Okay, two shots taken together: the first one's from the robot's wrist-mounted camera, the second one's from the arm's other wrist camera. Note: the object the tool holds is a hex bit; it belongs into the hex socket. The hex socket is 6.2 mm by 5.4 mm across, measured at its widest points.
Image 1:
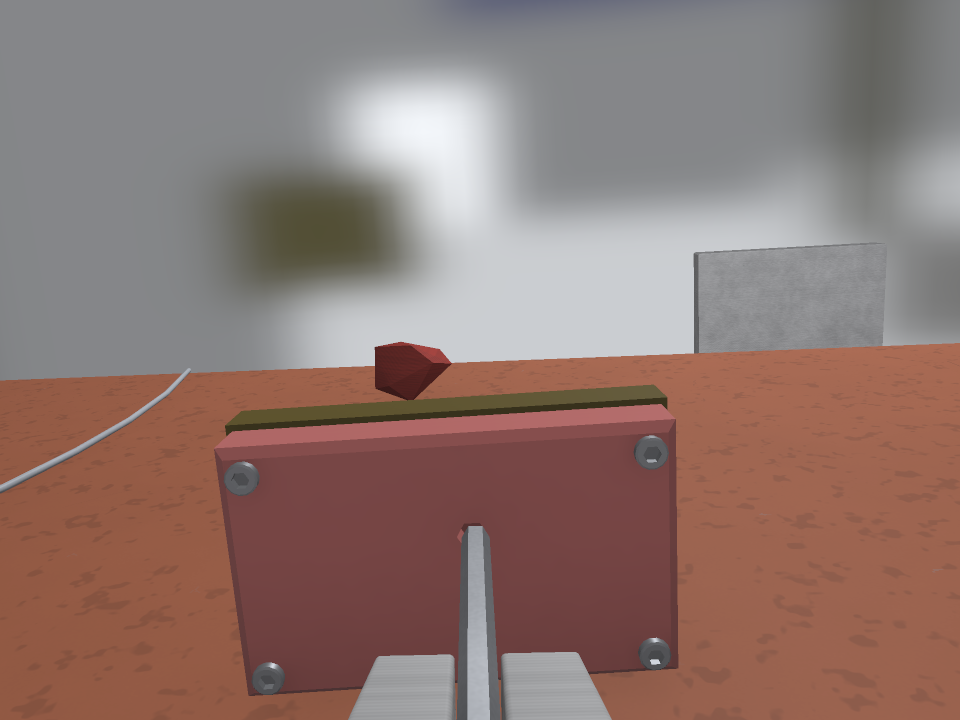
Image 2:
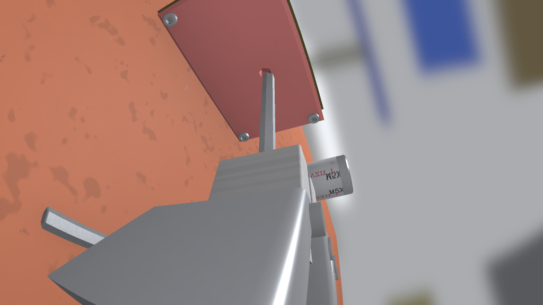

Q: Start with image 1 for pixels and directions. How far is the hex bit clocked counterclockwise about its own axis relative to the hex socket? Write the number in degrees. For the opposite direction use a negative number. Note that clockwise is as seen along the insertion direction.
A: -3
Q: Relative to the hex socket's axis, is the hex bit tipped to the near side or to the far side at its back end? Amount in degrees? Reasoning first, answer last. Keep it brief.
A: Tip at (475,536)
30 mm back along its center line: (477,623)
If it were straight, that would be at (477,623)
The difference has a component of 0.0 px to the near side
At about 6.06 px/mm, that's 0.0 / 6.06 = 0.0 mm
Its back end leans asin(0.0 / 30) = 0° that way
=> 0°
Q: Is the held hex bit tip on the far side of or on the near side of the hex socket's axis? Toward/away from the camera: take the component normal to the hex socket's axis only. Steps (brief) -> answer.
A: Image 1: tip at (475,536), hex socket at (472,536)
Image 2: tip at (268,76), hex socket at (265,73)
Let g be the gap along the axis, d the offset away from image 1's camera, and s the offset to the right in image 1
s ≈ 0.6 mm
In image 1 it looks 0.1 mm out along the axis: 0.42 g + 0.91 d = 0.1
In image 2 it looks 1.5 mm across the axis (right is positive): -0.94 d + 0.35 s = 1.5
Solving: g = 3.2 mm, d = -1.4 mm
=> near side
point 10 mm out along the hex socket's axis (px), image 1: (472,559)
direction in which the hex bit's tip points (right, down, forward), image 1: [-0.01, -0.20, 0.98]
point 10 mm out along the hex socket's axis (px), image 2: (265,84)
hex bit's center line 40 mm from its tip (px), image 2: (267,138)
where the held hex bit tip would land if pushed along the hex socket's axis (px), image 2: (268,73)
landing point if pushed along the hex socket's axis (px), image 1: (475,529)
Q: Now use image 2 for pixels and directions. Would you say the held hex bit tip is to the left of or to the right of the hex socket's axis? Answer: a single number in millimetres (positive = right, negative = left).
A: 1.5
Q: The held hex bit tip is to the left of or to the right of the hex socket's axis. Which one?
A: right
